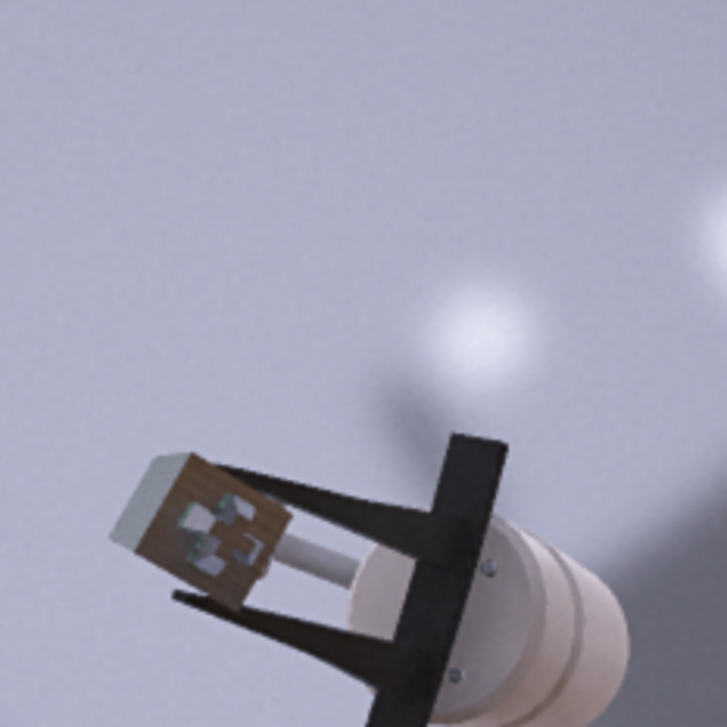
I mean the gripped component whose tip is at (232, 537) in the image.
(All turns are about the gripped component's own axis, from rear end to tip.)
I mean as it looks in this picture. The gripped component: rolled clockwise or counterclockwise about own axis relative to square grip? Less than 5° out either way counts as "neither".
clockwise
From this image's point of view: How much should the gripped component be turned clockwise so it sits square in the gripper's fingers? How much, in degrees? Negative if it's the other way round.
-14
